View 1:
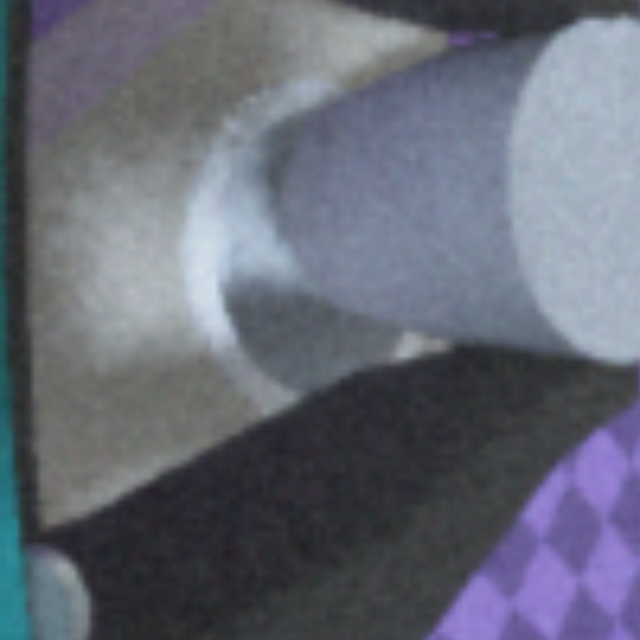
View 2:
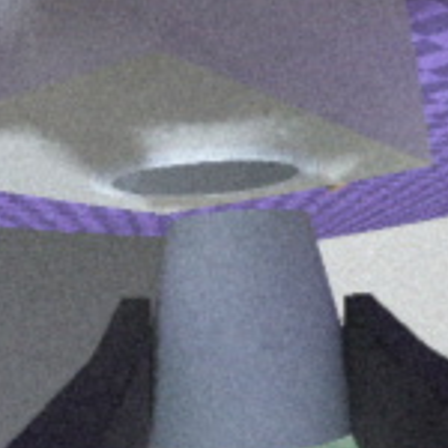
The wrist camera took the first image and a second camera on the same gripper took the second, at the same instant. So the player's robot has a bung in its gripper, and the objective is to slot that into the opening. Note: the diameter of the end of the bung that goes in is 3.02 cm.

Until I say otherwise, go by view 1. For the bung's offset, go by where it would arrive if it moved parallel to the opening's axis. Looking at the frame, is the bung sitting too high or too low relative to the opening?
Too high
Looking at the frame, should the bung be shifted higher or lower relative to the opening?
Lower
